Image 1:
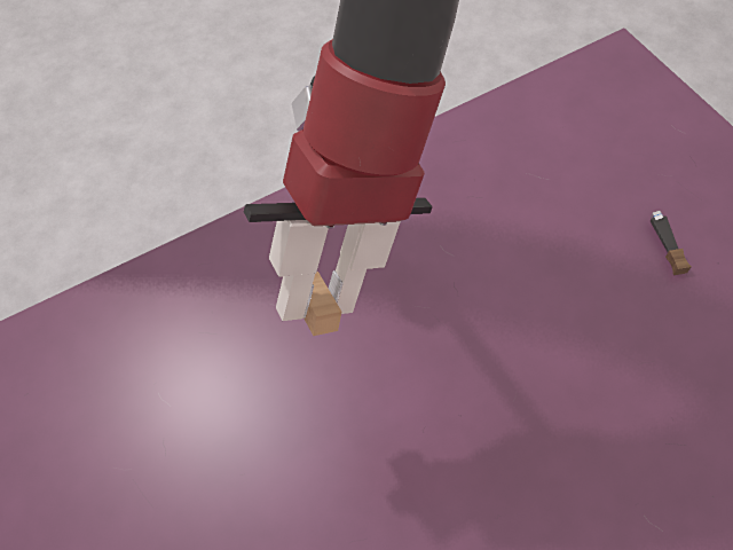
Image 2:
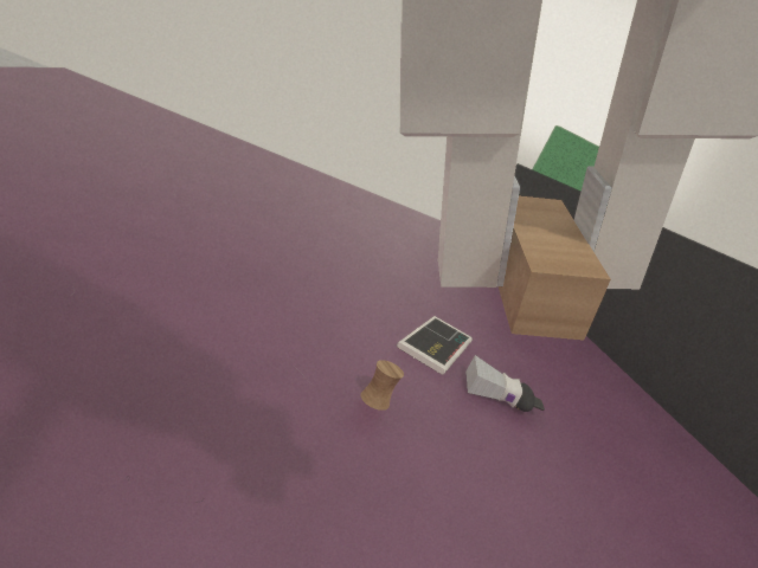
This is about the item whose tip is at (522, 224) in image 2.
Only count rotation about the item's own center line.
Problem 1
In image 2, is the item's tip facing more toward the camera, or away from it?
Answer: away
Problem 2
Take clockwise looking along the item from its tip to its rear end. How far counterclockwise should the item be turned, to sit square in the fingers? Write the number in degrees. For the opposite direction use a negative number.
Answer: -5.6
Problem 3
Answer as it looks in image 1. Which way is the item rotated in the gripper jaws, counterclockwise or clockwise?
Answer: counterclockwise
